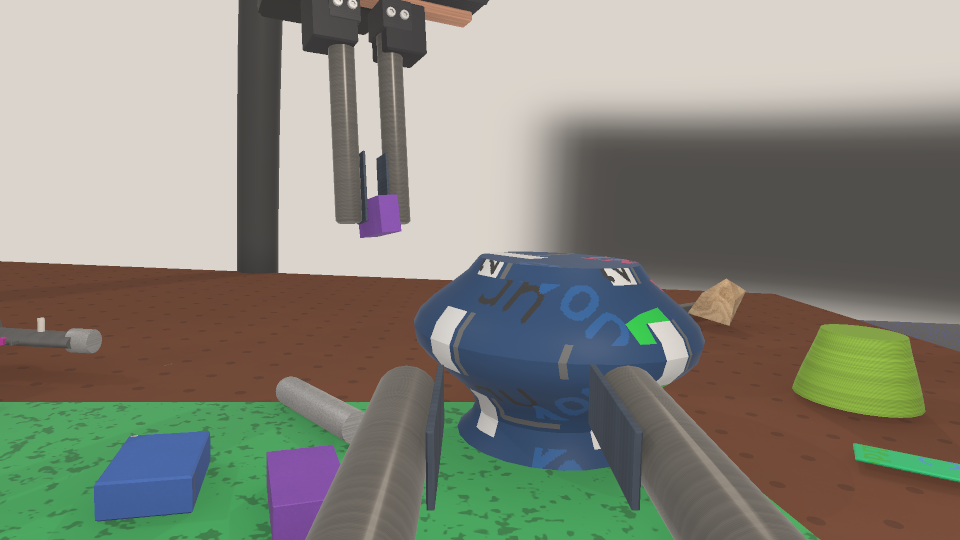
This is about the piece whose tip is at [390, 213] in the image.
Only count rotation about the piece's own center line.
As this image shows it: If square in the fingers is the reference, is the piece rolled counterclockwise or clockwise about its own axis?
counterclockwise
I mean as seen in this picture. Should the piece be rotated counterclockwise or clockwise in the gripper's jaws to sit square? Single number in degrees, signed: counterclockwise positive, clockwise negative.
-4
